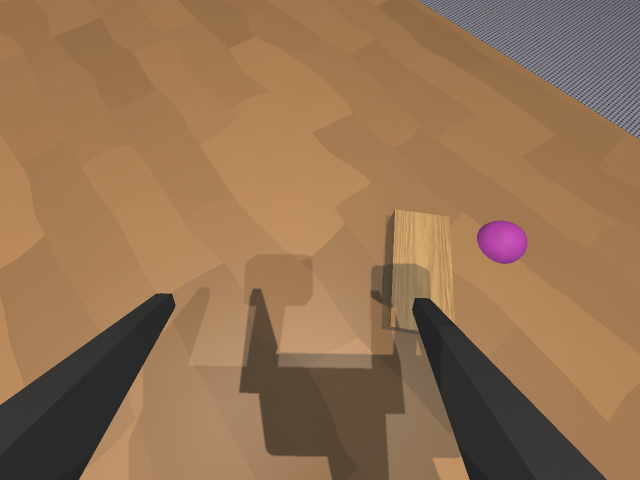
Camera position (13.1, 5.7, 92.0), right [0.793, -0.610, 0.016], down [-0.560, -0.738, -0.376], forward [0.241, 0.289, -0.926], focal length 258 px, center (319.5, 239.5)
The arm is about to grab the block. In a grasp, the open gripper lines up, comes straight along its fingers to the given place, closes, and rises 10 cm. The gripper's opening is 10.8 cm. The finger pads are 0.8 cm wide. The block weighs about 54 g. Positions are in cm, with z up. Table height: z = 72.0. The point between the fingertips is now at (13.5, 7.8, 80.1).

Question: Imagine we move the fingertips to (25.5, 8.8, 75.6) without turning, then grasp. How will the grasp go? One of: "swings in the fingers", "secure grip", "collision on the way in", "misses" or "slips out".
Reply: misses
